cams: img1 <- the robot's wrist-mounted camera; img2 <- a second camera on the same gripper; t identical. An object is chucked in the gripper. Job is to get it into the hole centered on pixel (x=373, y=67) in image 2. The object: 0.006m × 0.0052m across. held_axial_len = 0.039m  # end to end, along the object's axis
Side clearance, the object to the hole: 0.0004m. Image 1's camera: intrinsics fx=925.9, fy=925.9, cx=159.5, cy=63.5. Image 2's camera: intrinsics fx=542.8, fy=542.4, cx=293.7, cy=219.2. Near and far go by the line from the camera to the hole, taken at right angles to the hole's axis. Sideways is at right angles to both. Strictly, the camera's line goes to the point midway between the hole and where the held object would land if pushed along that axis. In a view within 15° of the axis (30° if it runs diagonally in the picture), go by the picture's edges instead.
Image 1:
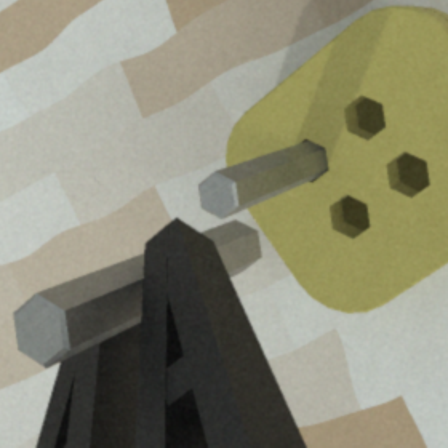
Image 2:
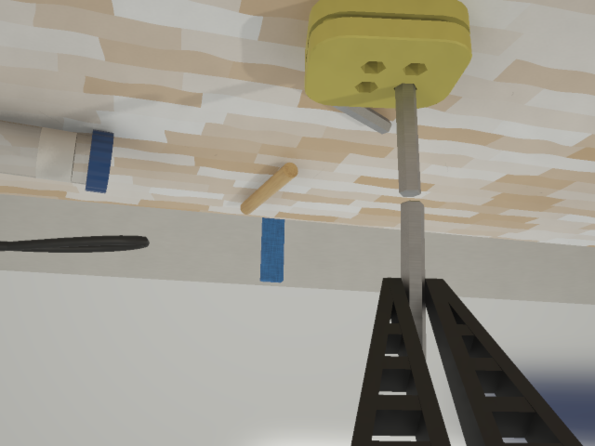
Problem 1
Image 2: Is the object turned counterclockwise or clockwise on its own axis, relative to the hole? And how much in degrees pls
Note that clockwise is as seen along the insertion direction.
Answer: 2° counterclockwise

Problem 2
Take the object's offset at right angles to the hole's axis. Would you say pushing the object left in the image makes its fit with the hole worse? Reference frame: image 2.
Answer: No

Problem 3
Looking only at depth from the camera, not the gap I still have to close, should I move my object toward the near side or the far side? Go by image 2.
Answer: Toward the near side.

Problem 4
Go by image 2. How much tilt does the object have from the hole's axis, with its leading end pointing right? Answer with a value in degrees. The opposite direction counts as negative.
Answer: 2
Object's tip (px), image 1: (240, 244)
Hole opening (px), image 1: (407, 174)
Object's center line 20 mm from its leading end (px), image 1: (156, 281)
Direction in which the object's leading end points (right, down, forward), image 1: [0.49, -0.01, 0.87]
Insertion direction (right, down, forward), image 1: [0.50, -0.05, 0.87]
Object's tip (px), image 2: (412, 203)
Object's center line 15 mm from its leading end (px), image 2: (412, 261)
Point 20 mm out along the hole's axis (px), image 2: (375, 136)
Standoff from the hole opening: 36.5 mm
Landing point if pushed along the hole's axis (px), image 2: (406, 75)
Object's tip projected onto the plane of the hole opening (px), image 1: (342, 192)

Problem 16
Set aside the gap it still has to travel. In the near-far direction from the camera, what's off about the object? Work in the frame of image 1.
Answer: It's too far from the camera.

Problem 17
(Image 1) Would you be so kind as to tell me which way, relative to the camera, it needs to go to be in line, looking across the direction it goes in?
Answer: Toward the camera
